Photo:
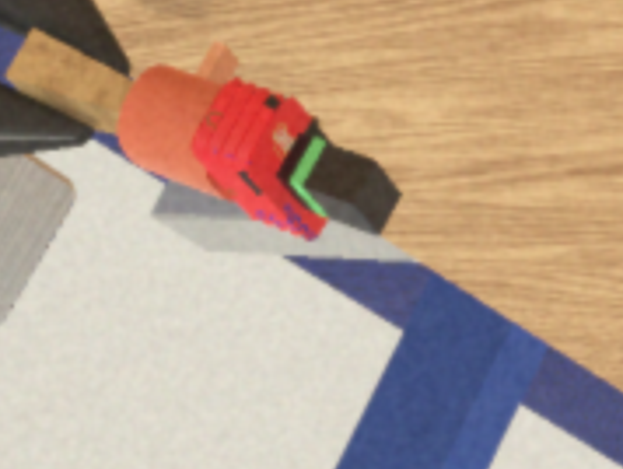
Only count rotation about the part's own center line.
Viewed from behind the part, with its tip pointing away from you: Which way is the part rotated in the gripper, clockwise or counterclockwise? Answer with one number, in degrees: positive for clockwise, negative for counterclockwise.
-4
